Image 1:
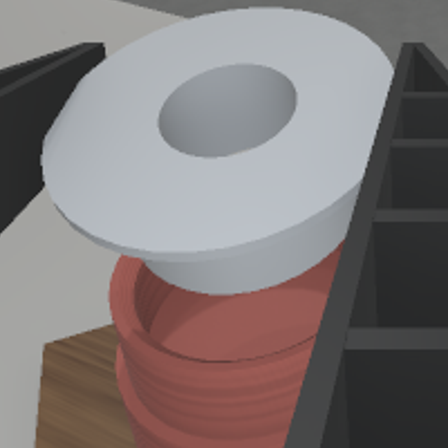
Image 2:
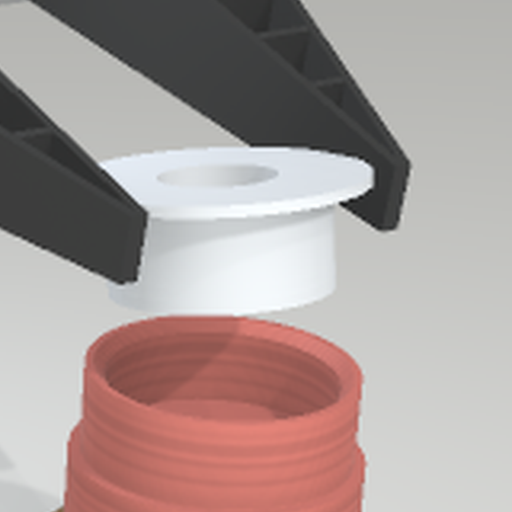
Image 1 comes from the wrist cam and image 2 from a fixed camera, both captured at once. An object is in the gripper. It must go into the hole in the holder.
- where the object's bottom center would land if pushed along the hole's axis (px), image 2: (215, 368)
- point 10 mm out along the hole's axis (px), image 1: (247, 211)

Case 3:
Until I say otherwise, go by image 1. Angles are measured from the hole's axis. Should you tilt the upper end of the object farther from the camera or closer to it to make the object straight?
farther

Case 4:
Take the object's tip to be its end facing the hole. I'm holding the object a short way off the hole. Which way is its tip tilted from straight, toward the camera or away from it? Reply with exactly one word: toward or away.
away
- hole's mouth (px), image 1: (254, 255)
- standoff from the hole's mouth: 14.7 mm
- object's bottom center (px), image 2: (221, 289)
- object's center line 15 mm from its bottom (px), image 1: (234, 129)
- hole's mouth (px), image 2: (223, 367)
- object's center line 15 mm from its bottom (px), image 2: (218, 203)
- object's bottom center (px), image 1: (251, 192)

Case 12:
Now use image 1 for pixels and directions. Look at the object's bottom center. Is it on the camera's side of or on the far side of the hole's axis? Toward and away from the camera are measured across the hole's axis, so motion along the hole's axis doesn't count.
camera's side
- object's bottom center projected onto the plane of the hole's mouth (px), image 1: (262, 257)

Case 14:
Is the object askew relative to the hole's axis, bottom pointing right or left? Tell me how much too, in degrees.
right, 4 degrees

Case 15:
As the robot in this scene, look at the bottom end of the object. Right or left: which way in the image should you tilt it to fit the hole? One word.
left
